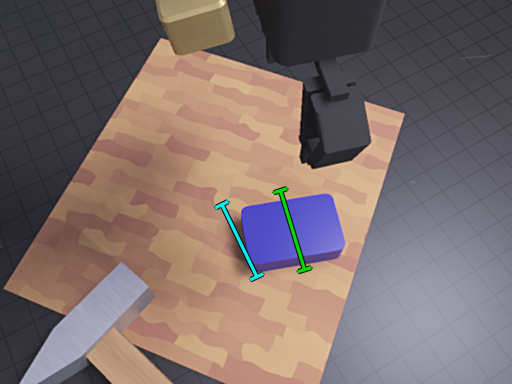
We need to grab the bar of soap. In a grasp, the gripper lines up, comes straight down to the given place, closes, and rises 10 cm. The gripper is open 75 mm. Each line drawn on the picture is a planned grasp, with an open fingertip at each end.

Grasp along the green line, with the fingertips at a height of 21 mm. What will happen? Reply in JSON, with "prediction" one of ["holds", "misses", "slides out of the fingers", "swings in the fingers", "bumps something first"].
{"prediction": "holds"}
